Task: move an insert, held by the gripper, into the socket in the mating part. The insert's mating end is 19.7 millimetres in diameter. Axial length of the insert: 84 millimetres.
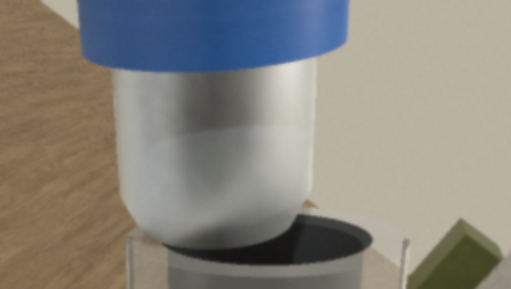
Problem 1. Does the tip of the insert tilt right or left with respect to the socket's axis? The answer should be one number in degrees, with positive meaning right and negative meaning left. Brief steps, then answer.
Tip at [215, 219]
20 mm back along its center line: [211, 19]
If it were straight, that would be at [217, 16]
The difference has a component of 4.7 px left
At about 10.5 px/mm, that's 4.7 / 10.5 = 0.4 mm
Its rear end leans asin(0.4 / 20) = 1° that way, so its tip points right
Final answer: 1

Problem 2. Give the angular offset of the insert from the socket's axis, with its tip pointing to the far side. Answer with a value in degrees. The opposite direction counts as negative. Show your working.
If it were straight, the insert would be seen about 76° from end-on
It's seen about 69° from end-on
Its rear end leans 76 - 69 = 7° to the near side, so its tip points to the far side
Final answer: 7

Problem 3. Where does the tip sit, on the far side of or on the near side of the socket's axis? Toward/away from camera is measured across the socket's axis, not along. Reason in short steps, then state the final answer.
Tip at [215, 219], socket at [264, 236]
Gap along the axis ≈ 1.2 mm
Pushed straight in, it lands at [214, 230]
Its miss has a component of 5.7 px to the far side
Scale that way ≈ 2.41 px/mm
Offset = 5.7 / 2.41 = 2.4 mm
Final answer: far side

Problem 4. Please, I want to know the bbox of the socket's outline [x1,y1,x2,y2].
[167, 214, 364, 263]

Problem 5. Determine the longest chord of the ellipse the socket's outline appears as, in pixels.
197 px

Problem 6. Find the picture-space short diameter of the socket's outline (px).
49 px

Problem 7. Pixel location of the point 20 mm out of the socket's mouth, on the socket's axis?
[271, 29]
